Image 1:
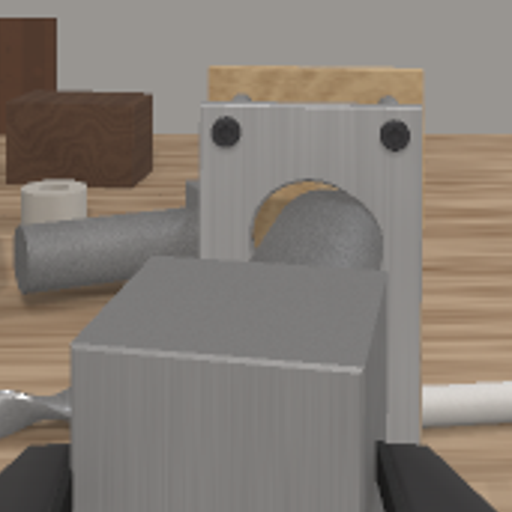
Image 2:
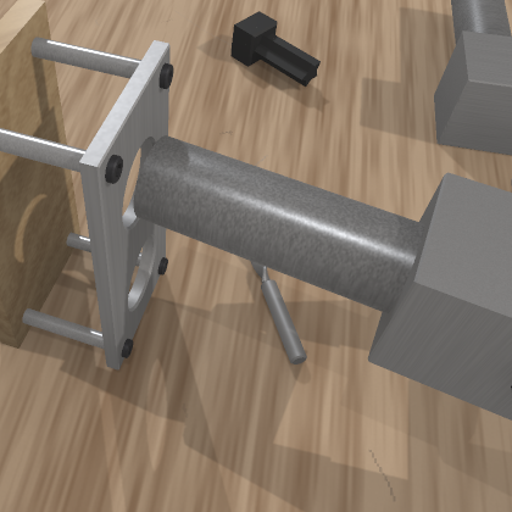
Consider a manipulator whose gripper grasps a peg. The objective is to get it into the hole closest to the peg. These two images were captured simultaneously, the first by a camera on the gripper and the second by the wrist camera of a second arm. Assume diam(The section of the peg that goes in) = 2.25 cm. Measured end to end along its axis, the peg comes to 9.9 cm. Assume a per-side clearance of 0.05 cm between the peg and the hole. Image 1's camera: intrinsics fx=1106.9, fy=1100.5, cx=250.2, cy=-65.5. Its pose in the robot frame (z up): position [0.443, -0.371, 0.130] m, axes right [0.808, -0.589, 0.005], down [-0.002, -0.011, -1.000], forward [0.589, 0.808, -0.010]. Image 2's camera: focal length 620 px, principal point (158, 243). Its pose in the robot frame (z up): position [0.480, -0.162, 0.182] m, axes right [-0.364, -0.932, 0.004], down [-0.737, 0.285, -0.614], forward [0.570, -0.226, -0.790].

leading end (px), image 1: (327, 244)
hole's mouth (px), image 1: (309, 240)
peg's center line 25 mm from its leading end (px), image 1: (309, 285)
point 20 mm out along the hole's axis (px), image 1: (306, 271)
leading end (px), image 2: (153, 177)
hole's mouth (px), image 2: (140, 184)
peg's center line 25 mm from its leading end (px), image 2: (243, 209)
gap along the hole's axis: 2.3 mm
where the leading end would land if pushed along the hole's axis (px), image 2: (145, 174)
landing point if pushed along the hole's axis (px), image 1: (327, 241)
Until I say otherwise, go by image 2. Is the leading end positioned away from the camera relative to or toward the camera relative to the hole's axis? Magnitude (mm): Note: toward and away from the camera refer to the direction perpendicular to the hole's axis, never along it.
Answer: 2.5 mm away
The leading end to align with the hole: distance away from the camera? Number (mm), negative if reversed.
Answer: -2.5
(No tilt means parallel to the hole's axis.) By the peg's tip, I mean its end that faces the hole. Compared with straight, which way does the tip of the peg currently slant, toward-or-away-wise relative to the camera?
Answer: Away from the camera
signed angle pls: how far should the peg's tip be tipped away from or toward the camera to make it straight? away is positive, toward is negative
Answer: -4.0°
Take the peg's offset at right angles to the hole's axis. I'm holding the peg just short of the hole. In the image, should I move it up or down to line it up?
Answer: down
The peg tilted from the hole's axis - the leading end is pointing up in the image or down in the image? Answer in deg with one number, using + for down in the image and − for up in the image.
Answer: -5.2
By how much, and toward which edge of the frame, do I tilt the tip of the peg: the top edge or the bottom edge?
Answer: 5.2° toward the bottom edge
